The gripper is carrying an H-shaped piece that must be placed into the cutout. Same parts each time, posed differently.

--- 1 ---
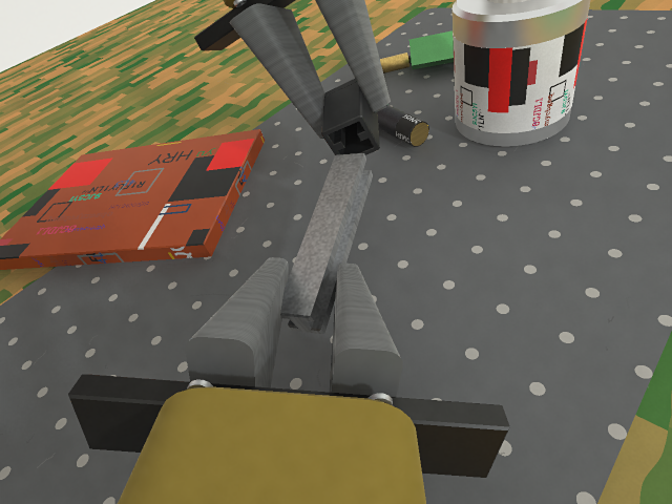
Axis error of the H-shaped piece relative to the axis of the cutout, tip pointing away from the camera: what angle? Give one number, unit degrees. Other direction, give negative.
-7

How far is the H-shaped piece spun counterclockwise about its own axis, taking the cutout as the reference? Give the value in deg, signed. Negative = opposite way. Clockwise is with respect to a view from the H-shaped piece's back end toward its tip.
-9

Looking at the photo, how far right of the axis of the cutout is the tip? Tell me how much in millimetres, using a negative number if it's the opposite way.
1.4

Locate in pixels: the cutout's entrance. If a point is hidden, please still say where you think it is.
(351, 141)

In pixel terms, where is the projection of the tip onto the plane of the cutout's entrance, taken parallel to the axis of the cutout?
(354, 146)

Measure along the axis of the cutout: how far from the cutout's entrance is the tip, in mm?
10.6 mm

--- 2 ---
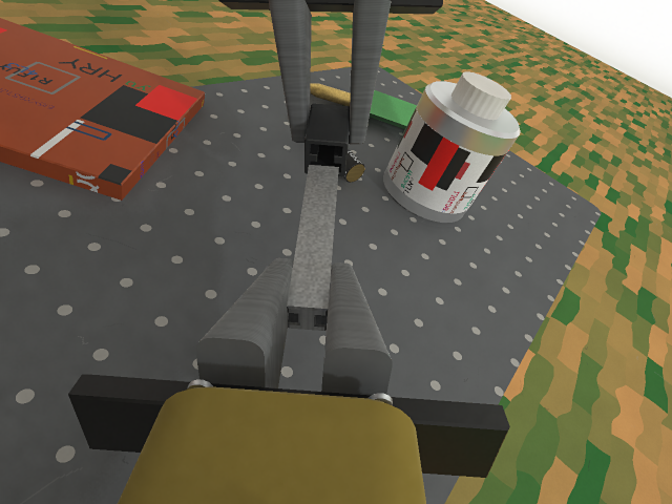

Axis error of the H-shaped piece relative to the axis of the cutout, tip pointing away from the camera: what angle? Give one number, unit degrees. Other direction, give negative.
0

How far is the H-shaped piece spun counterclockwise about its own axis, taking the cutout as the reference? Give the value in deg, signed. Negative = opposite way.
0

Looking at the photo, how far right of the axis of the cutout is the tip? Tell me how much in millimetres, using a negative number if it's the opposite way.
0.0

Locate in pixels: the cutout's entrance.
(325, 159)

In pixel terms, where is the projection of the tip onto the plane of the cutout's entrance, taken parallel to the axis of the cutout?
(325, 159)

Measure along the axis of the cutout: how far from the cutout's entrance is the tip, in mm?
11.6 mm
